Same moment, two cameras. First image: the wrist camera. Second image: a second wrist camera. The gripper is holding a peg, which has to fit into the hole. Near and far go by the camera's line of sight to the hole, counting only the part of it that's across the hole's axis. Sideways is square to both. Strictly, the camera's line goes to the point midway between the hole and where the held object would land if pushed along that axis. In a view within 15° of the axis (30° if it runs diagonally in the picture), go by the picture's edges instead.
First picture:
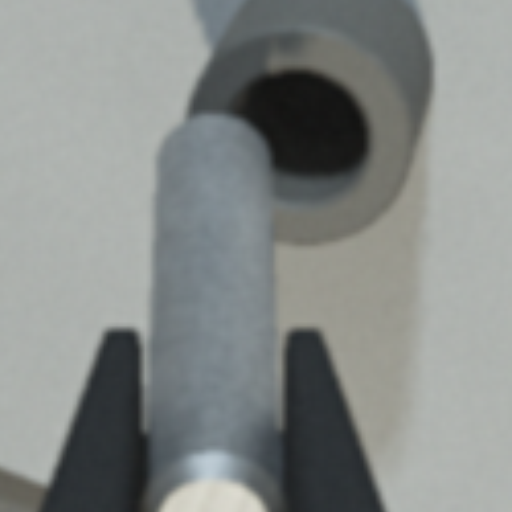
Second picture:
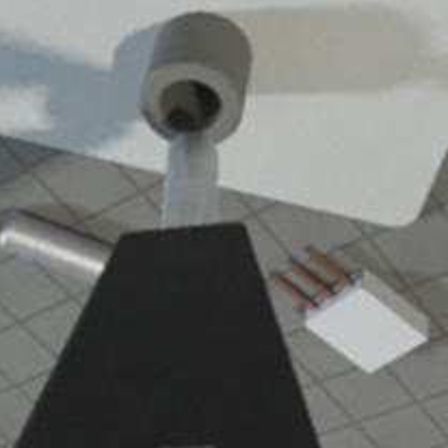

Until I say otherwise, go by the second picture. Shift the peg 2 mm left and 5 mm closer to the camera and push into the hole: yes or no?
No. Tilt the peg's back end 4° left and 13° farther from the camera, pivoting on its leading end. Then make that move, and slide it straight in.

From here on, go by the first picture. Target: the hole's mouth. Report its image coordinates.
(297,139)

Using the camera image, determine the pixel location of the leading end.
(213,158)

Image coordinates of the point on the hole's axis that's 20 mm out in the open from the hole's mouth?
(252,243)

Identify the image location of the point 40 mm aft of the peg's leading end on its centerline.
(212,490)

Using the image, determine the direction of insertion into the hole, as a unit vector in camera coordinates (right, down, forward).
[0.18, -0.48, 0.86]

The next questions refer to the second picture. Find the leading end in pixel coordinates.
(192,151)

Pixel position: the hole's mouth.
(190,107)

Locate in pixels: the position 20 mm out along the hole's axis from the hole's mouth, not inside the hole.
(172,185)

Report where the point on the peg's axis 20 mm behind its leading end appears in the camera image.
(190,211)

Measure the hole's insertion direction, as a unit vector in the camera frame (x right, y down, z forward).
[0.14, -0.69, 0.71]

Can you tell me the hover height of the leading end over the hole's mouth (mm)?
5 mm

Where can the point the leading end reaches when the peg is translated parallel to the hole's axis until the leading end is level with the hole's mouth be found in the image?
(196,134)

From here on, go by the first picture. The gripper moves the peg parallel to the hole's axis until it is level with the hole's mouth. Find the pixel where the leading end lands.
(224,136)

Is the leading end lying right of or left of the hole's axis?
left

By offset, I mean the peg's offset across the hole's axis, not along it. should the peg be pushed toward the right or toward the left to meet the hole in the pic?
toward the right
